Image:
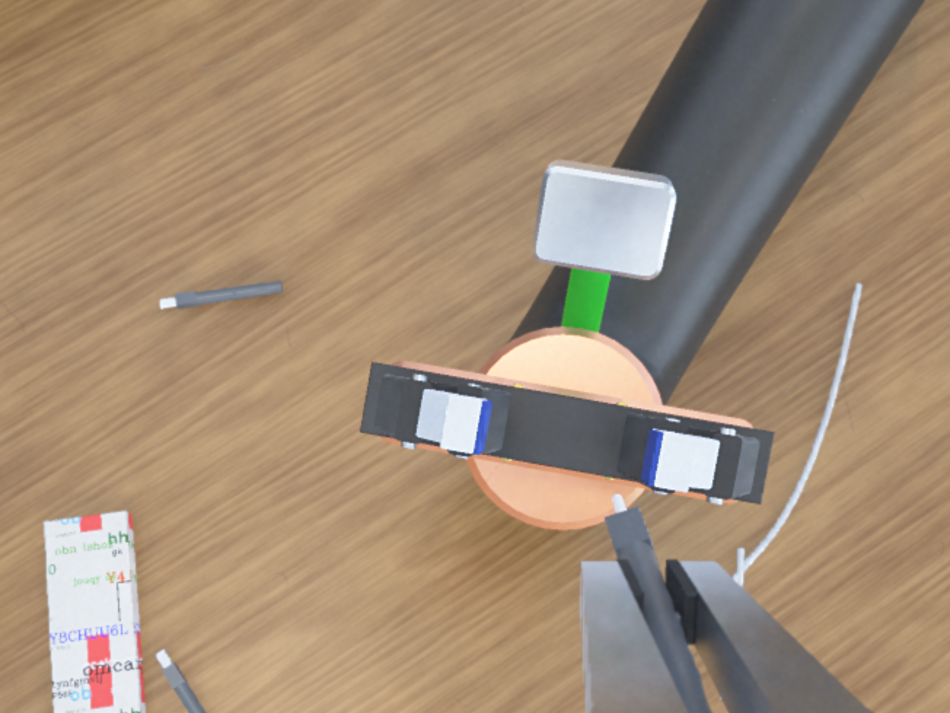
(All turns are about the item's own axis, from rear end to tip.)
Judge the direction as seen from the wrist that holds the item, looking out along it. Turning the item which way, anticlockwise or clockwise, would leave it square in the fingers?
clockwise

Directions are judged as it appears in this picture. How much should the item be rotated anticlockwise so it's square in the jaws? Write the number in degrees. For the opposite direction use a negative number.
-20

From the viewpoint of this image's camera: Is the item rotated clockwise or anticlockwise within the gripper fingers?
anticlockwise

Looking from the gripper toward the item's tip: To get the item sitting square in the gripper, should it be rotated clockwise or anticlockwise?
clockwise
